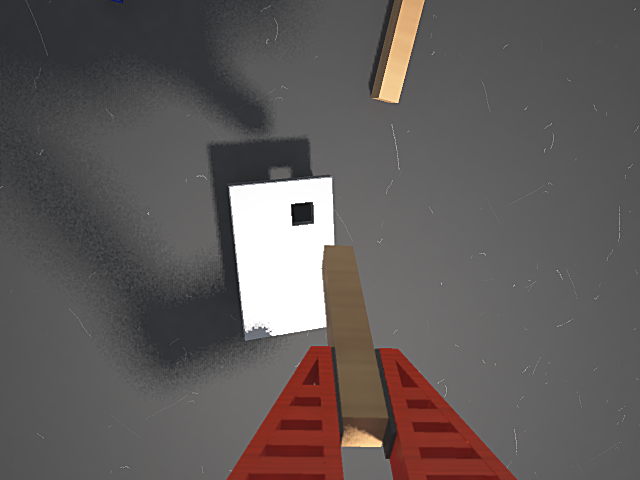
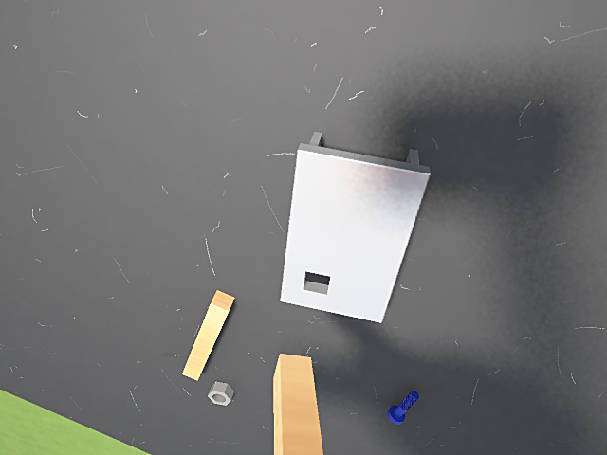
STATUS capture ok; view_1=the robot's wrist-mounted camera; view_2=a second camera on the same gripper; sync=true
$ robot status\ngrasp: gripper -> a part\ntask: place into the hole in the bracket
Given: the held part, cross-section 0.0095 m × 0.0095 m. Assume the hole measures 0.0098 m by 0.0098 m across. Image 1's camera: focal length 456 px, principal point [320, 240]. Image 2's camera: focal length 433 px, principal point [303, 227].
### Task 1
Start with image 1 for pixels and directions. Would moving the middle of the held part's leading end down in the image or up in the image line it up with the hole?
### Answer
Up
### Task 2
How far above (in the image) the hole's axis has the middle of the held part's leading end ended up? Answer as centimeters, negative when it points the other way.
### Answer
-0.41
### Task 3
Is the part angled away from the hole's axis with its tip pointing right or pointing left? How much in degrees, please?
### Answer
Right, 12°
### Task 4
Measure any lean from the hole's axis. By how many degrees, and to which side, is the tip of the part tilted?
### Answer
12° to the right
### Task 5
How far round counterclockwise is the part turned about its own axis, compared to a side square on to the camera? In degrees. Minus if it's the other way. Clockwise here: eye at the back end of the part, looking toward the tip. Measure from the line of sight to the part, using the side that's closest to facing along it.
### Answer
-13
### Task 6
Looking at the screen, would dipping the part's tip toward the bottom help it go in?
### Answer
Yes
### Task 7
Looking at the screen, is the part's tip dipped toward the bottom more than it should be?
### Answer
No
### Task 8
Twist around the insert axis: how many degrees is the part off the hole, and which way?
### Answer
6°, clockwise
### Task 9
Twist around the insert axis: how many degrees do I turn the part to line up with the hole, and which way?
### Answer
6°, counterclockwise
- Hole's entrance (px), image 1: [302, 213]
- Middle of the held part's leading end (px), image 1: [336, 257]
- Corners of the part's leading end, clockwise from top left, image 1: [323, 244], [353, 245], [349, 269], [321, 268]
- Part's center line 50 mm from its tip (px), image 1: [353, 374]
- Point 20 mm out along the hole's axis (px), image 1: [314, 226]
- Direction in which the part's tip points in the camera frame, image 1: [-0.05, -0.52, 0.85]
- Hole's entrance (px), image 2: [316, 283]
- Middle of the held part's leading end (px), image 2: [292, 367]
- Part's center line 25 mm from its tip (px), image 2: [296, 437]
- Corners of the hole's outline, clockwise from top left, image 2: [305, 271], [330, 276], [326, 294], [302, 289]
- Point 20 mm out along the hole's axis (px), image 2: [307, 321]
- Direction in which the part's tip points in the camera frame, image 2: [-0.07, -0.40, 0.92]
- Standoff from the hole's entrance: 4.32 cm
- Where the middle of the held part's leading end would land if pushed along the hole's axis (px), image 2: [314, 274]
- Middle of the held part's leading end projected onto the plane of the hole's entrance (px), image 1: [306, 223]
